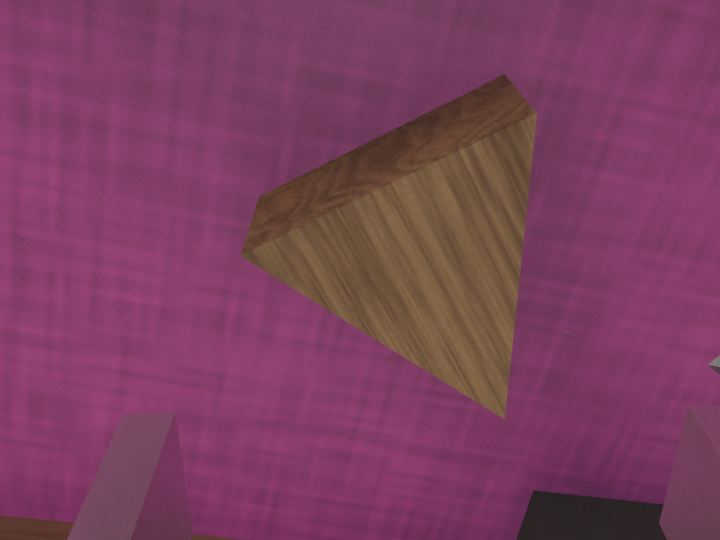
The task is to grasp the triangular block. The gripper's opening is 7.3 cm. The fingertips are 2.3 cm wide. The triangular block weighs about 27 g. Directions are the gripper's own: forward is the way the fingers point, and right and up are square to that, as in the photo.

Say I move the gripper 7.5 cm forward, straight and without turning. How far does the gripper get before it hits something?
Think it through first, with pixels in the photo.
Path of the gripper's tip: [428, 467] to [400, 249]
Height above the table: 6.1 cm to -1.4 cm
After 6.2 cm, a finger hits the table at [600, 231].
Answer: About 6.2 cm
